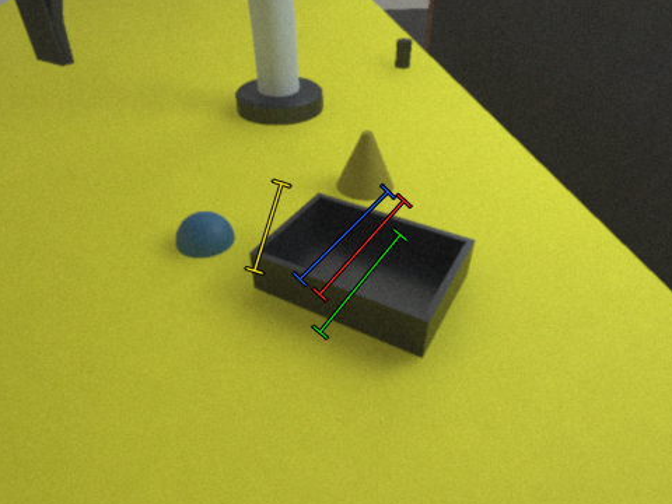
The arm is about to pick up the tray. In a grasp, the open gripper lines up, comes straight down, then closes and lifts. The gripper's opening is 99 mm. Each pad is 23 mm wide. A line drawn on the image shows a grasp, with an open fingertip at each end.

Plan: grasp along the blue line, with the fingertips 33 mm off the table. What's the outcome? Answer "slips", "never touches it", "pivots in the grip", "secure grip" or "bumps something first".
never touches it
